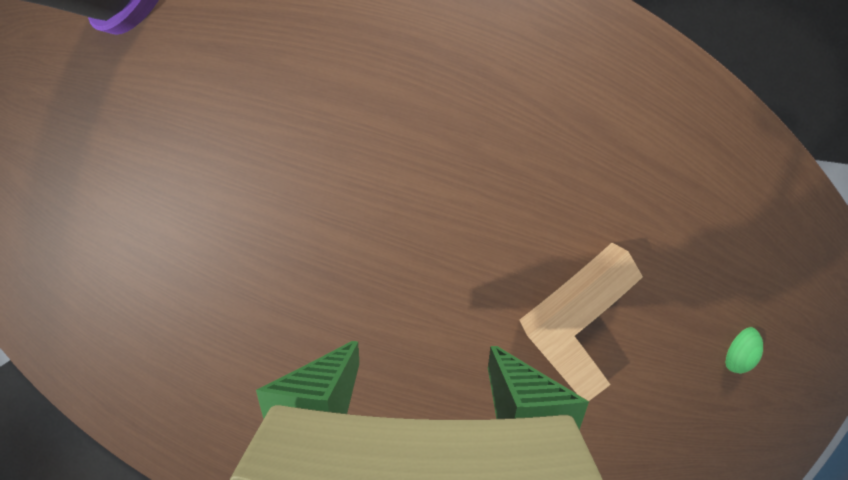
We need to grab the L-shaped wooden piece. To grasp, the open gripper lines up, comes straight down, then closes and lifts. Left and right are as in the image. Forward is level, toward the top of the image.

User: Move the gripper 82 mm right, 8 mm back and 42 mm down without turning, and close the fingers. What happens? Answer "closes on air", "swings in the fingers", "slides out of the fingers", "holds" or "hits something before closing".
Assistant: holds
